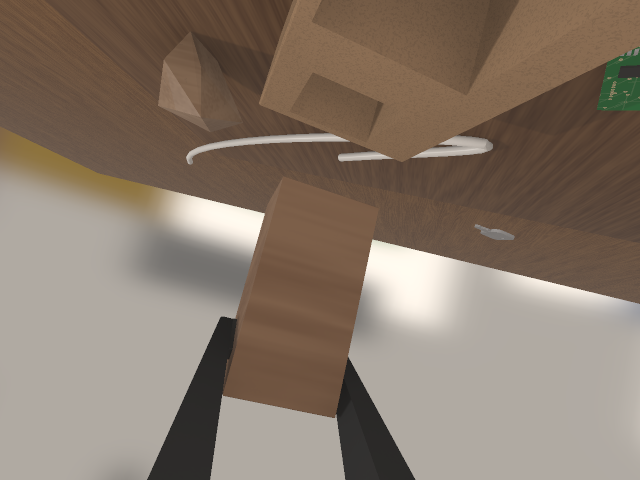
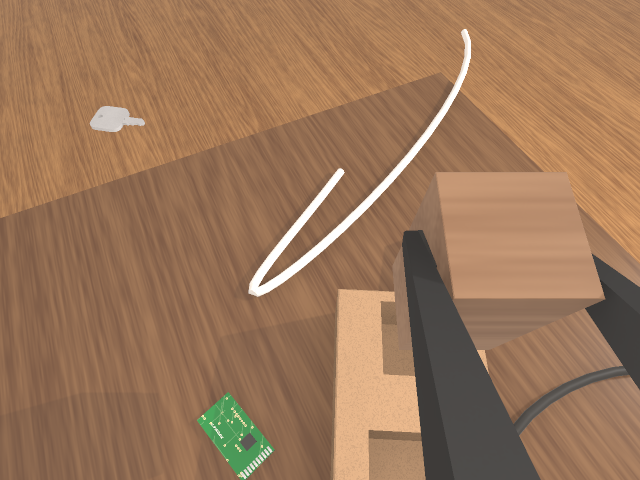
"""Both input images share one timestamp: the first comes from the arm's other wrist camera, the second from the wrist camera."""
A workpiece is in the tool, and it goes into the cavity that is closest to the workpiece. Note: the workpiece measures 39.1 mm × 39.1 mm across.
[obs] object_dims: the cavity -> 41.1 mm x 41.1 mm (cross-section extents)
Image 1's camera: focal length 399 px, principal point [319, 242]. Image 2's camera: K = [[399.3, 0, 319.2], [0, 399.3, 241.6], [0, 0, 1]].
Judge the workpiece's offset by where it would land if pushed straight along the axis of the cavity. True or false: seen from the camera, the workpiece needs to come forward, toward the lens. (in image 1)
True

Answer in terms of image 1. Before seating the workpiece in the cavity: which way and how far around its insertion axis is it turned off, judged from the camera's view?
counterclockwise 3°

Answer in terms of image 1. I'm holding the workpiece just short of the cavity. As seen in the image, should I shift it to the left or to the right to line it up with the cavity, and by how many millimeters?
To the left, 0.8 mm

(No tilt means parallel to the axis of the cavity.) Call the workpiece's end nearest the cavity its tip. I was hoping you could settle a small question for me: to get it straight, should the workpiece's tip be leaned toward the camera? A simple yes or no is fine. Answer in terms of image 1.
Yes

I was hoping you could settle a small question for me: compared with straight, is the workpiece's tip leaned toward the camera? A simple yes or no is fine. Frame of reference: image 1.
No

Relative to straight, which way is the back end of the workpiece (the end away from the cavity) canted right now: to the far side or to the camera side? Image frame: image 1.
Camera side

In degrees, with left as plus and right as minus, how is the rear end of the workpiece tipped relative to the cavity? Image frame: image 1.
-2°

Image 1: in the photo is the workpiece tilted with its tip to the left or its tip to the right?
left

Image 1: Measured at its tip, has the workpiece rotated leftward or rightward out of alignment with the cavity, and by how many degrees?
Leftward, 2°
